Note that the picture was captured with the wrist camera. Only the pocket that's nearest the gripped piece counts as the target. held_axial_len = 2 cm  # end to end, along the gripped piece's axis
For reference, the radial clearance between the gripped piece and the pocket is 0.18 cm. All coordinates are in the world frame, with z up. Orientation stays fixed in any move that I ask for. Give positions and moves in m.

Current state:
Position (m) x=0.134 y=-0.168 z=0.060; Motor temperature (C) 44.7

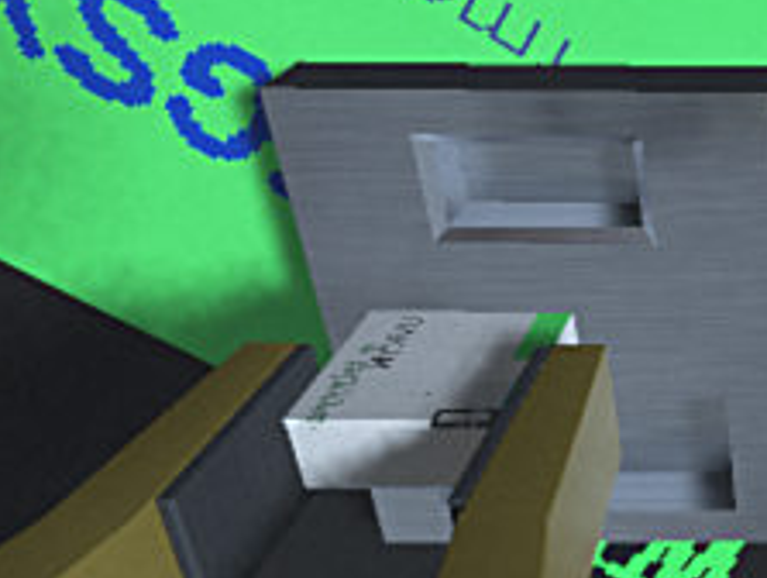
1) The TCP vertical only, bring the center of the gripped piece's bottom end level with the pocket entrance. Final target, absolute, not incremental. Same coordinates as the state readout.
x=0.134 y=-0.168 z=0.032
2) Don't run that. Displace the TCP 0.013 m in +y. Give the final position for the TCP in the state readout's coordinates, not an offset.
x=0.134 y=-0.155 z=0.060
